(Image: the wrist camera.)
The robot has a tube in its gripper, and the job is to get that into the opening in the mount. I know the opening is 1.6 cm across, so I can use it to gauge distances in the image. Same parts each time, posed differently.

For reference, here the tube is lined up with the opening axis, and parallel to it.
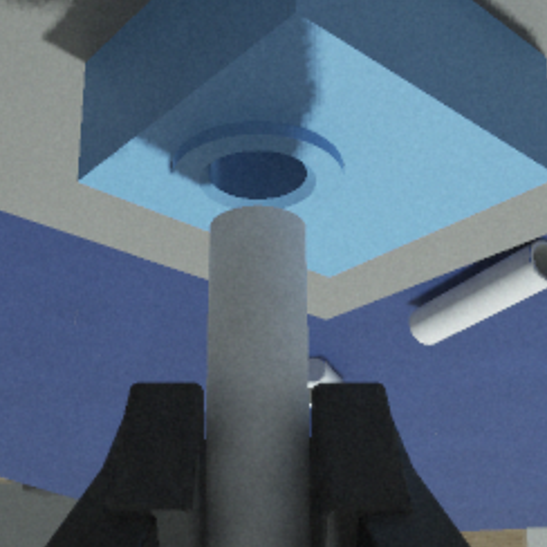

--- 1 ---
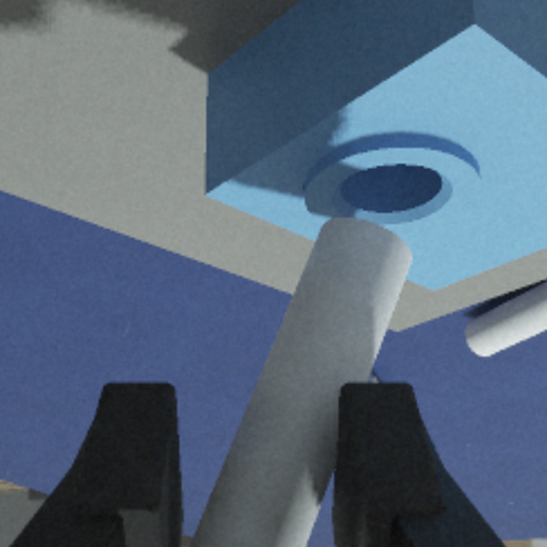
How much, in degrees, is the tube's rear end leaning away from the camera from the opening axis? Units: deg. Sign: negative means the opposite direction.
-4.1
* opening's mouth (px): (391, 196)

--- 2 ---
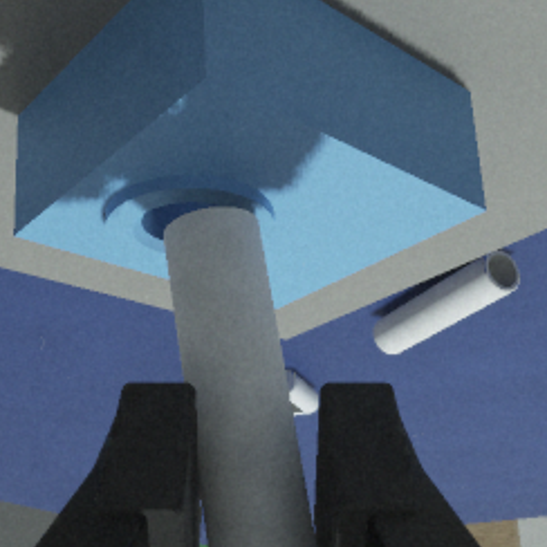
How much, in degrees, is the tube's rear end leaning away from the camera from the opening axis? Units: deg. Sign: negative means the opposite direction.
0.0
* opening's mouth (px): (190, 230)

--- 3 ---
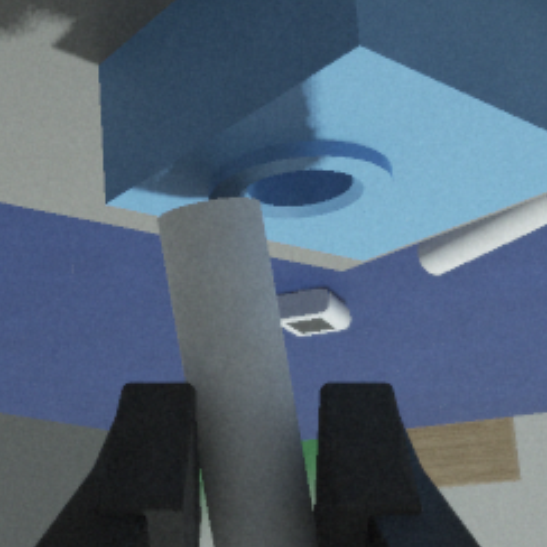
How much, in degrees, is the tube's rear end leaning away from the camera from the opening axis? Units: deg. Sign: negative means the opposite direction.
+9.5
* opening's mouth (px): (301, 195)

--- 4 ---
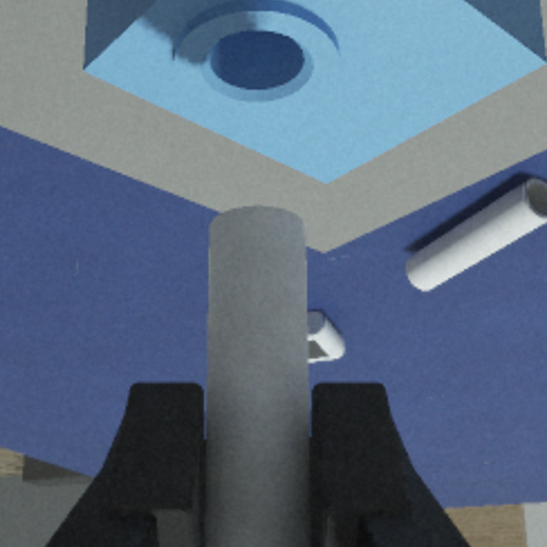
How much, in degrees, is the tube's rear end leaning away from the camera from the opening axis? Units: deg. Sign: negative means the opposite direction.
-0.3
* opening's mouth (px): (256, 68)
